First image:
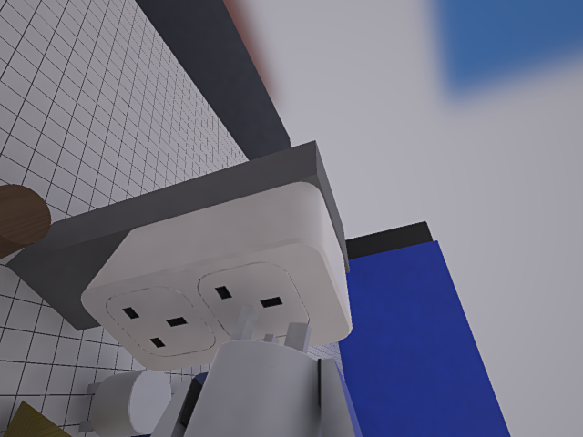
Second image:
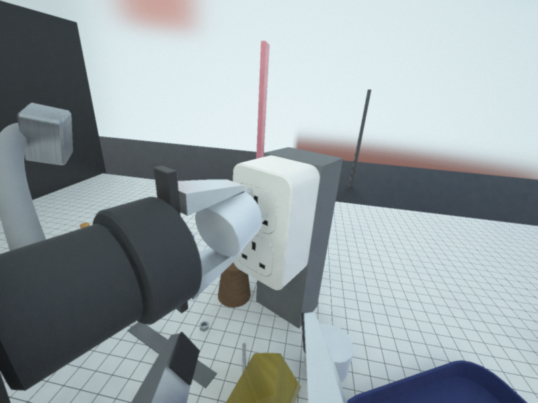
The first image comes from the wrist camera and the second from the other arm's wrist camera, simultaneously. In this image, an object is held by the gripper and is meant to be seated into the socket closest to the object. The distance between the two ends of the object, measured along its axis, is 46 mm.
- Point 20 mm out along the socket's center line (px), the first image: (247, 347)
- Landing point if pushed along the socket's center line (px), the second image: (259, 197)
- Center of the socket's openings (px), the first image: (254, 305)

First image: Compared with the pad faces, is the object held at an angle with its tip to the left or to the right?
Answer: Right
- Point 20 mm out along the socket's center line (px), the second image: (239, 215)

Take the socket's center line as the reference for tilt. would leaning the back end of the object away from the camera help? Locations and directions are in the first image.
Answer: no
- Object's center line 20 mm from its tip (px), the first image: (270, 375)
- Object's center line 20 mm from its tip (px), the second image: (238, 213)
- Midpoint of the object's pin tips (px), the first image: (283, 324)

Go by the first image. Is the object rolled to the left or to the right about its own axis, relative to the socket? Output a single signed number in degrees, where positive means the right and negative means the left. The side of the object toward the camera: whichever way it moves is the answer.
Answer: 0
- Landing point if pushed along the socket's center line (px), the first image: (284, 306)

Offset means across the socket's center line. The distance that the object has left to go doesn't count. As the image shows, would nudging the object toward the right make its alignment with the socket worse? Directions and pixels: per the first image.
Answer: Yes

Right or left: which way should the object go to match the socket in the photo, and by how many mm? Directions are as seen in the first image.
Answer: Left, 12.6 mm

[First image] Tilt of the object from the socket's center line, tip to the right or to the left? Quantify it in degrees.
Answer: 9 deg right
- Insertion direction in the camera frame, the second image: [0.61, -0.28, 0.74]
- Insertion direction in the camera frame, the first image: [0.05, -0.56, 0.83]
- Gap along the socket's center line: 9.0 mm
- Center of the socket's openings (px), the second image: (255, 208)
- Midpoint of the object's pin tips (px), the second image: (252, 200)

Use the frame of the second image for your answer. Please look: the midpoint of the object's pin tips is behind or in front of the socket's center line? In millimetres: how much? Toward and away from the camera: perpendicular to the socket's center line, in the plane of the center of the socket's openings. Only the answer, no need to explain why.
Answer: 10.2 mm in front

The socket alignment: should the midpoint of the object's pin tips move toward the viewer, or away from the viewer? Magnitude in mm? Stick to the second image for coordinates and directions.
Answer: 10.2 mm away
